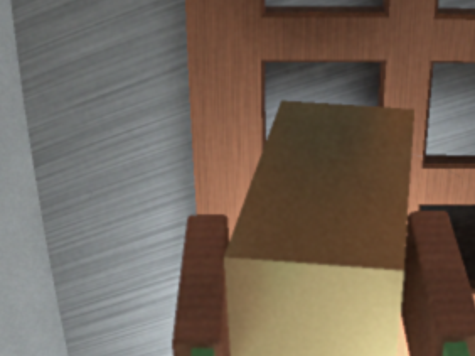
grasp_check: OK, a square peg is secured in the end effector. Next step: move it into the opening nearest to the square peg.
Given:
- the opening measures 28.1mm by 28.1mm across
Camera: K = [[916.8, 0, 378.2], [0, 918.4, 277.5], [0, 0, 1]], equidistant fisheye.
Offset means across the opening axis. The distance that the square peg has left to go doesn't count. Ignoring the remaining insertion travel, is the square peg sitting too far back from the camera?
No.
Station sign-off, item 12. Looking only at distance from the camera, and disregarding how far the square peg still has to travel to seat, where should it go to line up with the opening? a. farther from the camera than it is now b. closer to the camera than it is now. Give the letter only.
a
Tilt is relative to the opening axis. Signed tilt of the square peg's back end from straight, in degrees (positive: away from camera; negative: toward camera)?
-2°
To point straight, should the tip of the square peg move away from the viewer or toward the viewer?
toward
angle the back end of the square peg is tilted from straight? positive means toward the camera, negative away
+2°
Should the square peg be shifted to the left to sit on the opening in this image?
Yes
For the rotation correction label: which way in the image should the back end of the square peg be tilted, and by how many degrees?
Right, 9°
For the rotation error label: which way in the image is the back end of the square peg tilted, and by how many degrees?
Left, 9°
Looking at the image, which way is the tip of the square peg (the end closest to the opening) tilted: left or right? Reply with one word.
right
